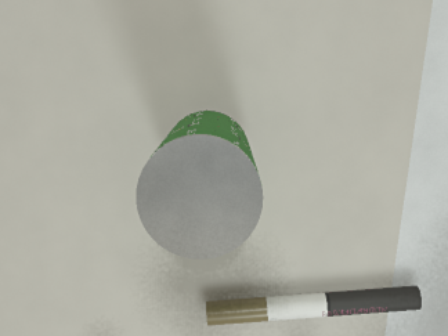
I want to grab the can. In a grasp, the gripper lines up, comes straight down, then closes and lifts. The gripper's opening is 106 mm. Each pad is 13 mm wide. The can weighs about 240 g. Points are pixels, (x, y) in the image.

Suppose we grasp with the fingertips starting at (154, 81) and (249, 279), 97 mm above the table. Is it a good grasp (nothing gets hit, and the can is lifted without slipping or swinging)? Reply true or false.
true
